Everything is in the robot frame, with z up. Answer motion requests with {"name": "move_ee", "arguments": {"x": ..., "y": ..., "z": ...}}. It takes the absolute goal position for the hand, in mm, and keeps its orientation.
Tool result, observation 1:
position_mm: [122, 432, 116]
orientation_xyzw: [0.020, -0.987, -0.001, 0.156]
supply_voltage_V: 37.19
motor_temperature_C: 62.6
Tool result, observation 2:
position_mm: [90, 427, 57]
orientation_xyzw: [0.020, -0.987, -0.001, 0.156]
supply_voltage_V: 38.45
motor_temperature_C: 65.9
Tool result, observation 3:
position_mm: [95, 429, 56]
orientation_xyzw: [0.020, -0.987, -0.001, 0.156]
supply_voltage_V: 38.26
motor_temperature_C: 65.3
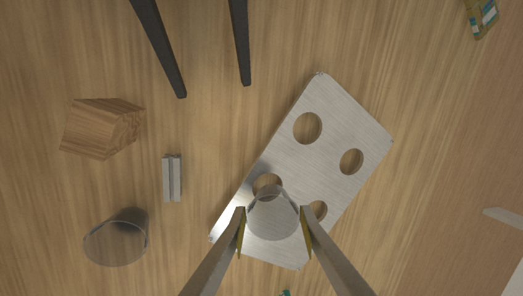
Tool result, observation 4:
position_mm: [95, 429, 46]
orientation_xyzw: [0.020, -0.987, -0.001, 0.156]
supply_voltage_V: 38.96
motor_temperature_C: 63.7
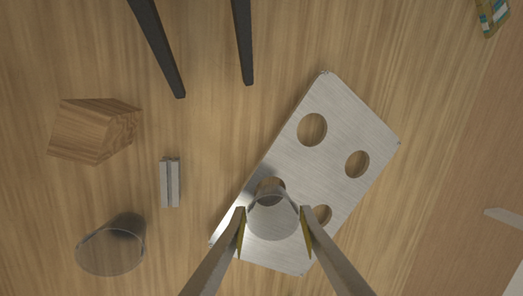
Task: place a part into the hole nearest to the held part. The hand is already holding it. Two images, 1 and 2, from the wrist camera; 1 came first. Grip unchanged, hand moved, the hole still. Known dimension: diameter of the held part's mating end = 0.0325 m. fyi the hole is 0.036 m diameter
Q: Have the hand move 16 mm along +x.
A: {"name": "move_ee", "arguments": {"x": 111, "y": 429, "z": 46}}
